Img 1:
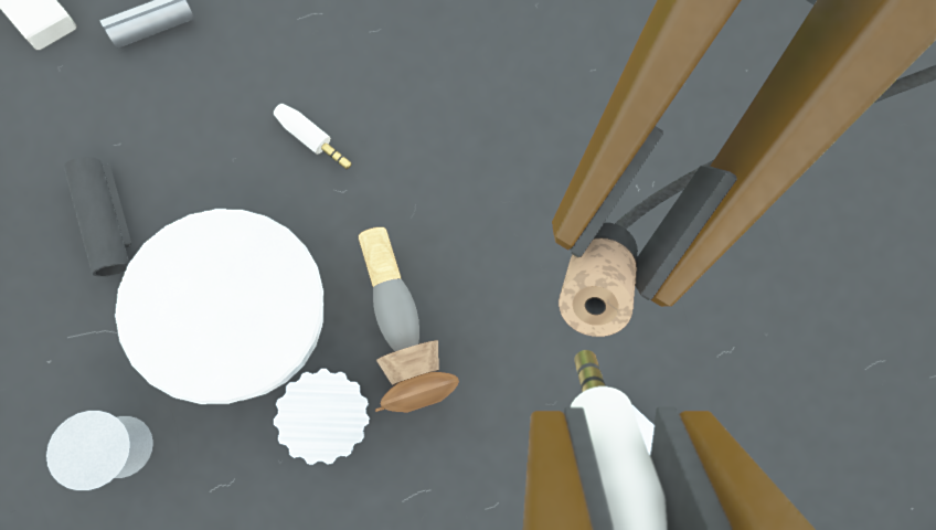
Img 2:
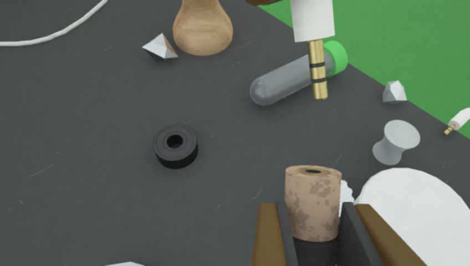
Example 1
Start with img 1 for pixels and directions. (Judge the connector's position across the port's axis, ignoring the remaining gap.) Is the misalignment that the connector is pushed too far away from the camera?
No
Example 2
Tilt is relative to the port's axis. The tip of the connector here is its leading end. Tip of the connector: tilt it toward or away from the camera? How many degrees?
Toward, 5°
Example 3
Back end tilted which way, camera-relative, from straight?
Toward the camera.
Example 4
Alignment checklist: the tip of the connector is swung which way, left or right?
left
